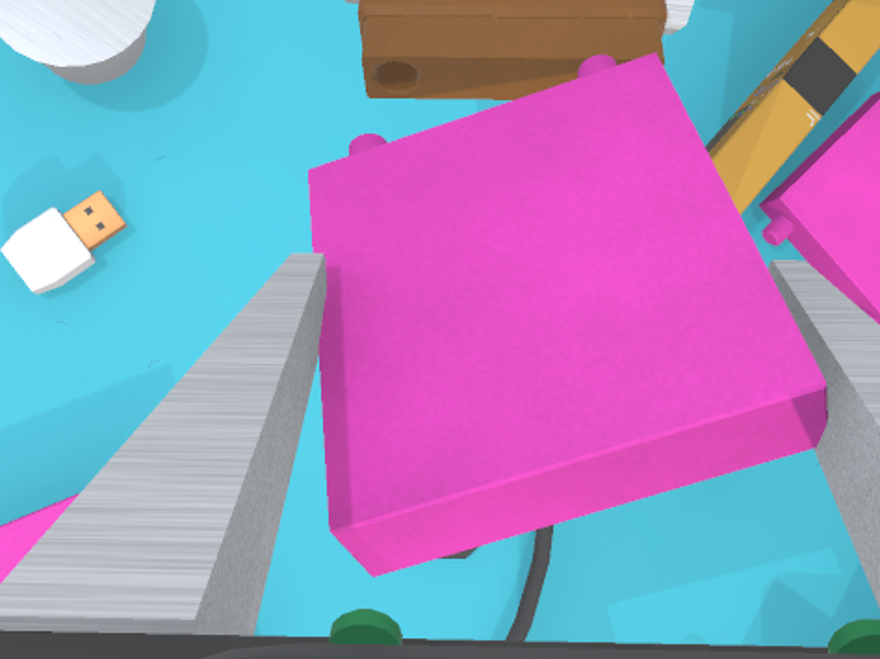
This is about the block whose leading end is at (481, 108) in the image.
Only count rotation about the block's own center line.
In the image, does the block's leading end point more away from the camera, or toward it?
Away

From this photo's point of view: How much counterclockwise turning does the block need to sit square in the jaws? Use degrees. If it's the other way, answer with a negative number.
-17
